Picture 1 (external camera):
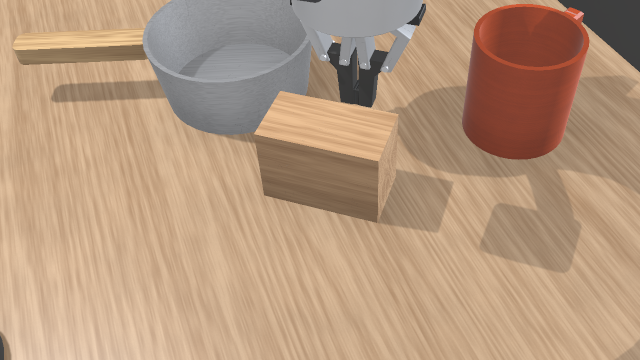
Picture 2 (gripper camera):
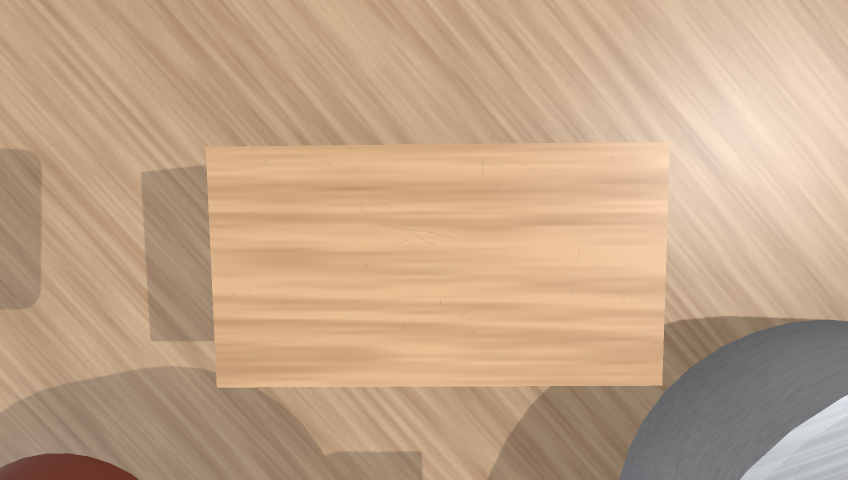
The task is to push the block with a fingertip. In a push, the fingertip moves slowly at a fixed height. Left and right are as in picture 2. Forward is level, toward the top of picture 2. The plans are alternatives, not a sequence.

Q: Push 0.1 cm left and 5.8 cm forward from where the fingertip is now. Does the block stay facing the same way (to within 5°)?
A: Yes.

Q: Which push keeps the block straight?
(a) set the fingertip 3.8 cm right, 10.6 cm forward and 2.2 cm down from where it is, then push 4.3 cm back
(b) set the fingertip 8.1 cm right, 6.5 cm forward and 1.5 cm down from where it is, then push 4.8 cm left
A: (b)

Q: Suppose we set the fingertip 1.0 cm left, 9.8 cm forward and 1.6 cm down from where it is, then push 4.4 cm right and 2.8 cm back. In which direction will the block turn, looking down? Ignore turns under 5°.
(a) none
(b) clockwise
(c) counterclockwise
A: b

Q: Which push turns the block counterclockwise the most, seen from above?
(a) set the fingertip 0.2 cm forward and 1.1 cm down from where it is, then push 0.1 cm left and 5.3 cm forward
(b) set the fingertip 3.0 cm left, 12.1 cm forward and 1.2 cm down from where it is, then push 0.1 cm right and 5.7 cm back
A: (b)

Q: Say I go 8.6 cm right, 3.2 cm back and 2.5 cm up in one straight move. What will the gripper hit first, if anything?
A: The pan

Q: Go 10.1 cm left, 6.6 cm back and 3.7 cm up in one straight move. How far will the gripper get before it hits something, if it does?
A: About 5.8 cm
